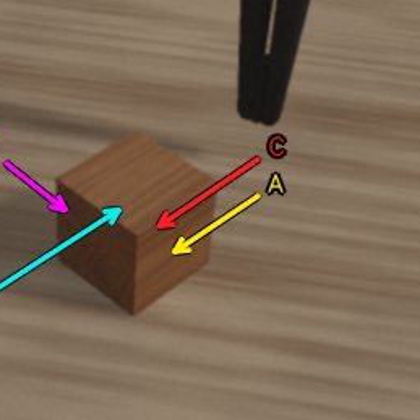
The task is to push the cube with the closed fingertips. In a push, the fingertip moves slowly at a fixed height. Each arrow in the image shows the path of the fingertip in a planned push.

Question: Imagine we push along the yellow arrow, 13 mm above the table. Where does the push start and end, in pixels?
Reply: From (258, 196) to (174, 251)

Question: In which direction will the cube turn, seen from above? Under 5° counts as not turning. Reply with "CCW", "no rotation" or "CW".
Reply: CW
